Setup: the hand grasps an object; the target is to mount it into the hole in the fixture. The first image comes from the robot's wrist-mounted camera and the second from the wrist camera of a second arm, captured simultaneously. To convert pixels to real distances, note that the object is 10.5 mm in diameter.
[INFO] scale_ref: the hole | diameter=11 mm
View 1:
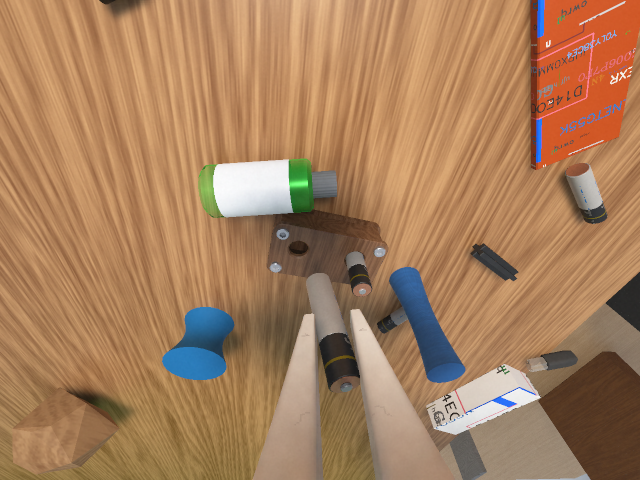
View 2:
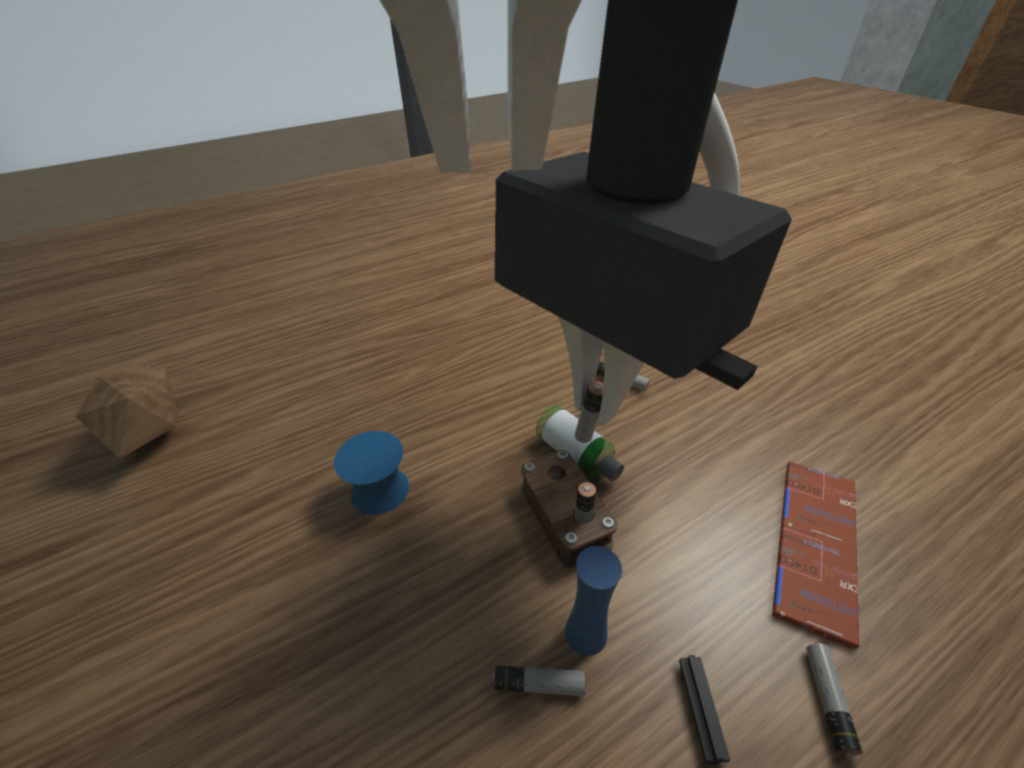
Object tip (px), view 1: (317, 281)
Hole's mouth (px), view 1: (298, 249)
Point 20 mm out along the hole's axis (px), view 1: (297, 274)
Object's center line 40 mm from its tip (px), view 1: (342, 371)
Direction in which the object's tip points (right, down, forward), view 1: [-0.20, -0.58, 0.79]
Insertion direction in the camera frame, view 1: [-0.05, -0.58, 0.81]
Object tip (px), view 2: (583, 435)
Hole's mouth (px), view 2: (557, 472)
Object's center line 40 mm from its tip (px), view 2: (596, 392)
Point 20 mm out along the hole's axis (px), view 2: (558, 451)
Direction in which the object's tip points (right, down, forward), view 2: [-0.06, 0.65, 0.76]
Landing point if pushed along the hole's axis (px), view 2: (578, 473)
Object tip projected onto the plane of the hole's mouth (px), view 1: (315, 234)
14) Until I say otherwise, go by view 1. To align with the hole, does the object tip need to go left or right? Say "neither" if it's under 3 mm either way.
Left
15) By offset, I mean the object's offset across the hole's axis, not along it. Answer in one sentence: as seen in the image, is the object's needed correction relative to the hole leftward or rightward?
Its needed correction is leftward.
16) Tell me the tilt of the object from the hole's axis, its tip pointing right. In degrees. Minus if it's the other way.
-9
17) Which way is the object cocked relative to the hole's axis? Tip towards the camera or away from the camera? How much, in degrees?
Towards, 1 degree
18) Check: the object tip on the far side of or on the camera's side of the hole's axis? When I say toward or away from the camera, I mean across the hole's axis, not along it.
Camera's side
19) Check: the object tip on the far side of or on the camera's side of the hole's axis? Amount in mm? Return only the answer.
Camera's side, 10 mm
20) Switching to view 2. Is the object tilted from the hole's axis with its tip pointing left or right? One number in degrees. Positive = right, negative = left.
-6
